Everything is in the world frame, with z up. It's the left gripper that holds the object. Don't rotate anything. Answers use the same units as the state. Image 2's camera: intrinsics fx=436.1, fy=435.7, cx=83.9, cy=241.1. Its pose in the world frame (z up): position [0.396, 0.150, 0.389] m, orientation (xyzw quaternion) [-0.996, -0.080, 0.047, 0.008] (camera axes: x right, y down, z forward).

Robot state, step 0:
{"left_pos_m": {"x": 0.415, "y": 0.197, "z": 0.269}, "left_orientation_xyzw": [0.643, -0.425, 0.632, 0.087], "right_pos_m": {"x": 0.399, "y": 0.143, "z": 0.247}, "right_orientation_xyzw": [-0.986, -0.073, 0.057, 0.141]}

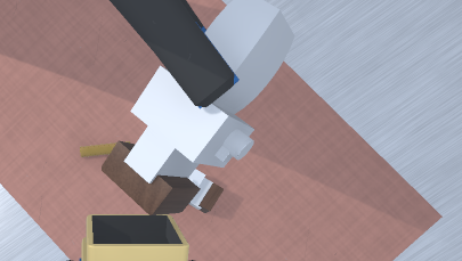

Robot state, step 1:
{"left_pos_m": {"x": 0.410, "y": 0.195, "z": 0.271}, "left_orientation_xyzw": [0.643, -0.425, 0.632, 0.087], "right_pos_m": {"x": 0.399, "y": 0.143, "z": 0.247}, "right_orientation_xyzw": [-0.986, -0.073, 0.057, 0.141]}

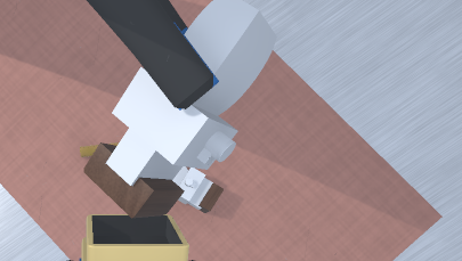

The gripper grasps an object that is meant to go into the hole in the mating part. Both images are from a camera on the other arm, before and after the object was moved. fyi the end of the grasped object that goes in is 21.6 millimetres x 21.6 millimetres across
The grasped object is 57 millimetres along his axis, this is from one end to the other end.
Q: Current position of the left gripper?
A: {"x": 0.410, "y": 0.195, "z": 0.271}
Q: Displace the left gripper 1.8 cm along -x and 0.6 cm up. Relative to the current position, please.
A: {"x": -0.018, "y": 0.000, "z": 0.006}
